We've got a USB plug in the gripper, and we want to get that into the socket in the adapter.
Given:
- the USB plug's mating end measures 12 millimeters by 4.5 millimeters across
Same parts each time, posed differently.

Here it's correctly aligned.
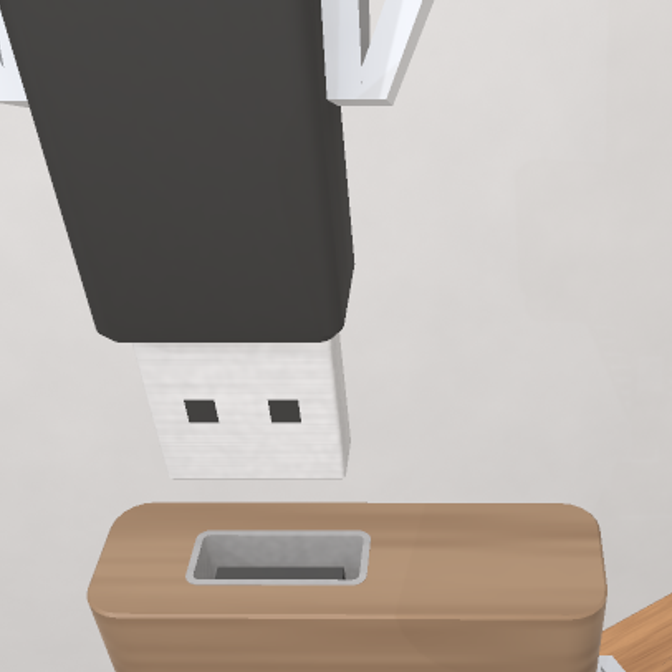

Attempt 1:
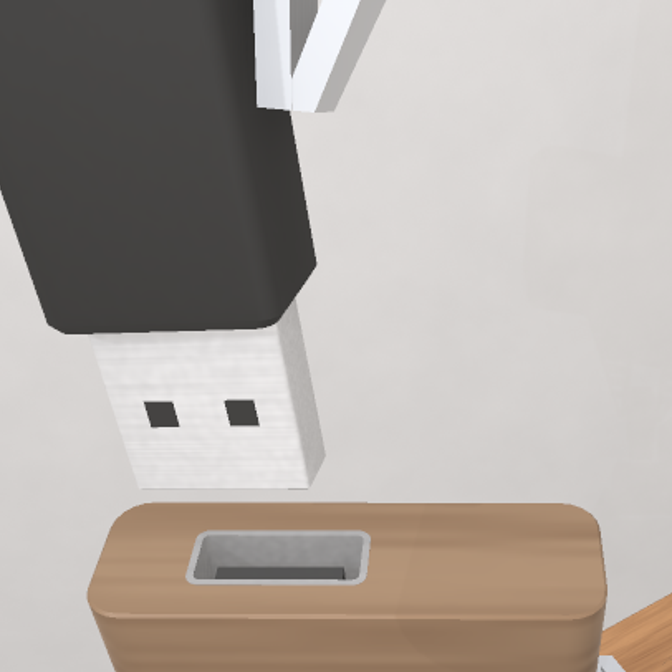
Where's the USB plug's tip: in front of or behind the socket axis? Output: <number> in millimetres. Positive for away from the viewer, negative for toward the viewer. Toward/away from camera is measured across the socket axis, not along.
-1.4
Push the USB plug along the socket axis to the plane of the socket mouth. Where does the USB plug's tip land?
(255, 575)

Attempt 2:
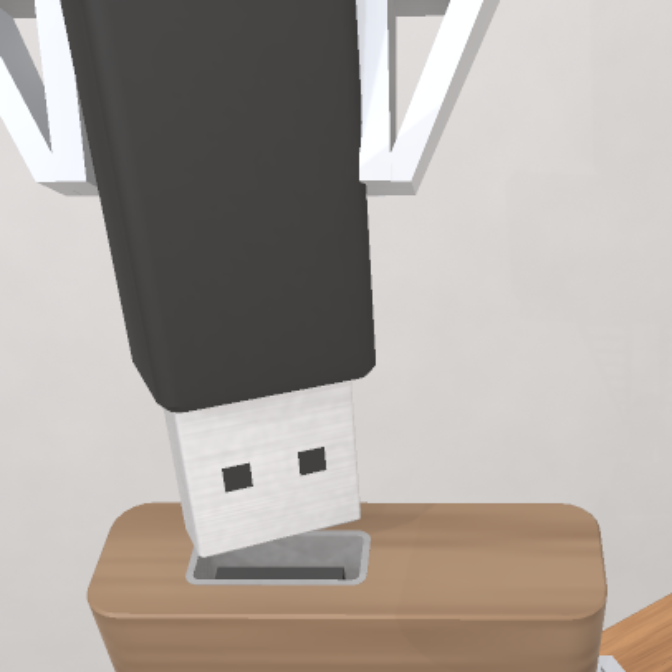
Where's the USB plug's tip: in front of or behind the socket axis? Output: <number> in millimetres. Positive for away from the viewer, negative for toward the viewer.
-0.1
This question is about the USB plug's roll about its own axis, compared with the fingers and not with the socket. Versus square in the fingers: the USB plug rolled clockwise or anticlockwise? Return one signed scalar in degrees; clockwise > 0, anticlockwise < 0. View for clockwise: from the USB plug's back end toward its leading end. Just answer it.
-27
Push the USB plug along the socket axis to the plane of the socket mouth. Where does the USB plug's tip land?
(280, 557)

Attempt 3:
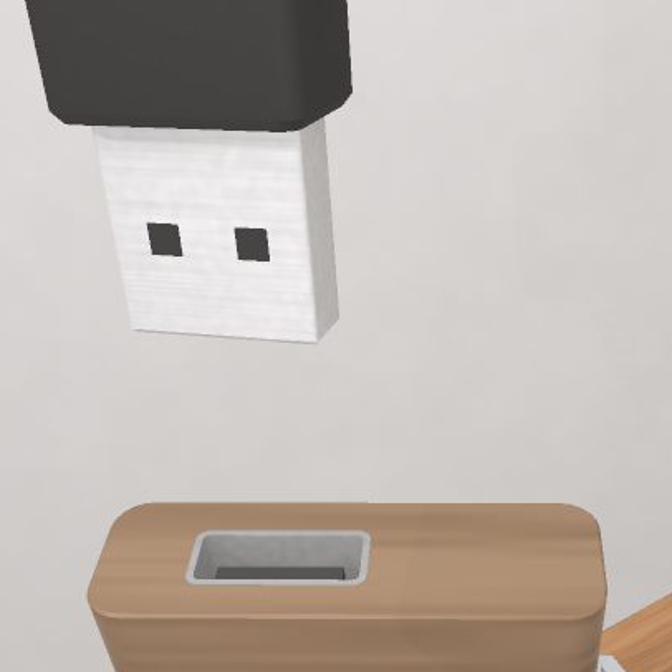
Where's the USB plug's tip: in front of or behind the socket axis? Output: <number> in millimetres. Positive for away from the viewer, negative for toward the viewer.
0.0
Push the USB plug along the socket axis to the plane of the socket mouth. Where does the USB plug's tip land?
(279, 557)

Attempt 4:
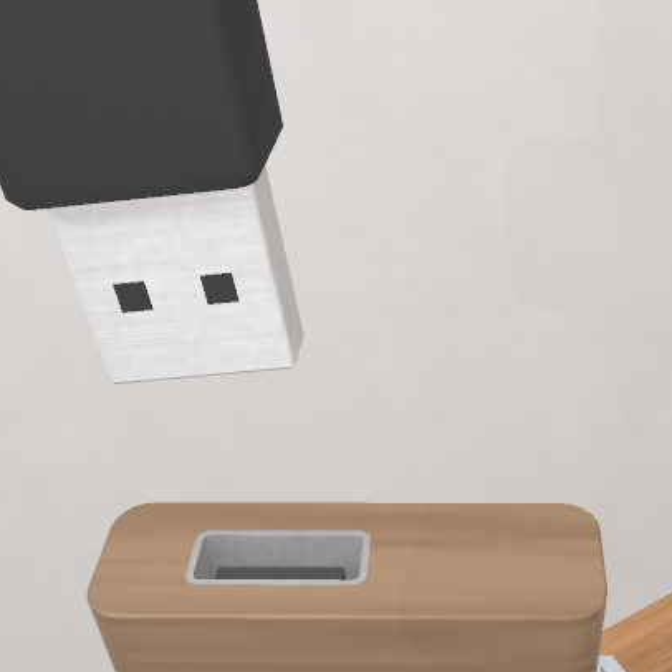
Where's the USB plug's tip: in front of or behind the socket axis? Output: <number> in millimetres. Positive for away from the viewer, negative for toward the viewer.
1.8
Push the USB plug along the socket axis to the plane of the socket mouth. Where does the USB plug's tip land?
(249, 546)

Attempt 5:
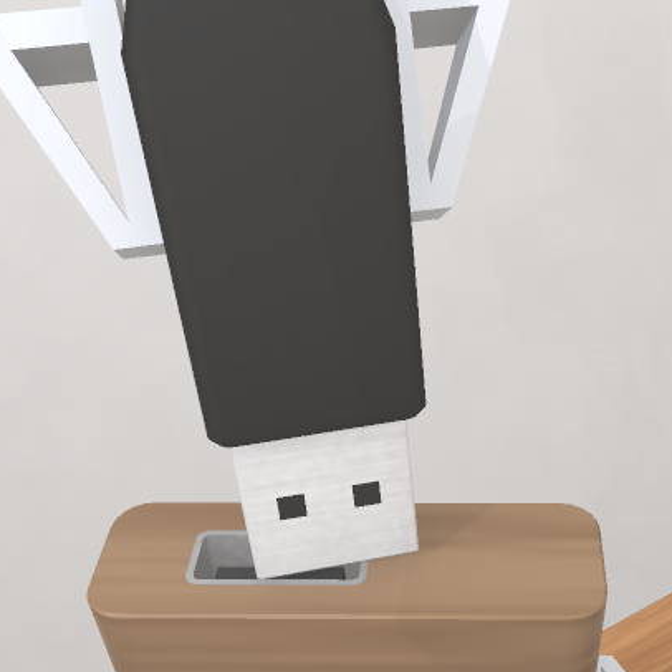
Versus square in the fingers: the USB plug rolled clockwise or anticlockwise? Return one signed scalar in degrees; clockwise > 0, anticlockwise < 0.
0
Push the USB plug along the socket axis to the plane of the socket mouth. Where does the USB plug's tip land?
(336, 556)

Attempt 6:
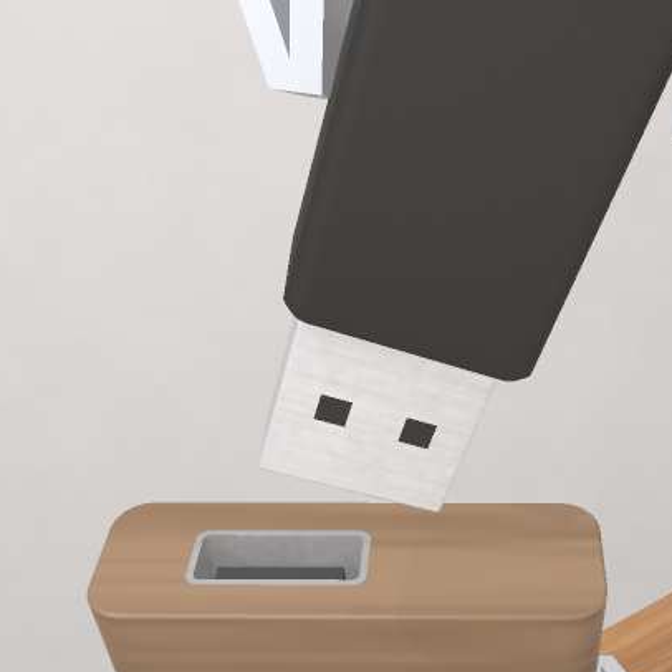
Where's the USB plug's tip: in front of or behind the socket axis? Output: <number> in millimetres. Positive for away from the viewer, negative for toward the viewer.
-4.5
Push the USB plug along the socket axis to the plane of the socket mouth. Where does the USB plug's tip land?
(363, 588)

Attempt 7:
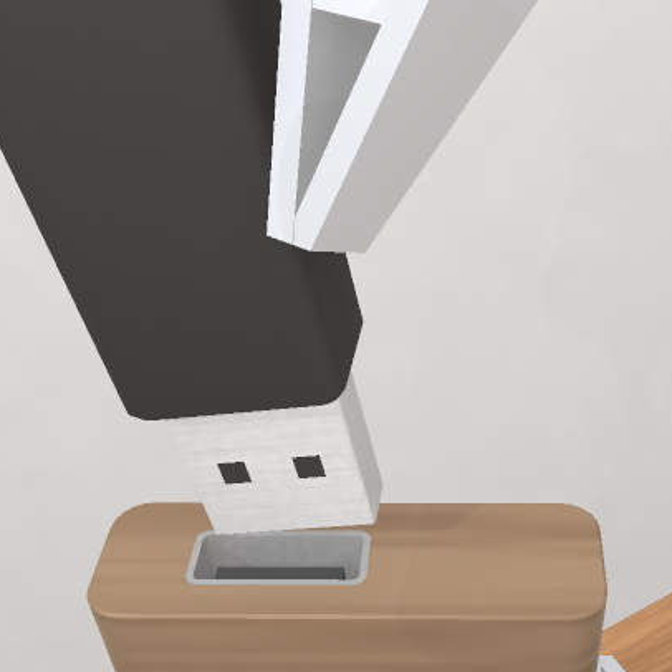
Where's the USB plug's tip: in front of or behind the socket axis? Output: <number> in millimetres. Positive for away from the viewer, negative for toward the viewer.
0.3
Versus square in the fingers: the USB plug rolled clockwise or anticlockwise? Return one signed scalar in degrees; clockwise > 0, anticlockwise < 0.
-32
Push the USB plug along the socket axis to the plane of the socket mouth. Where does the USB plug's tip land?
(306, 550)
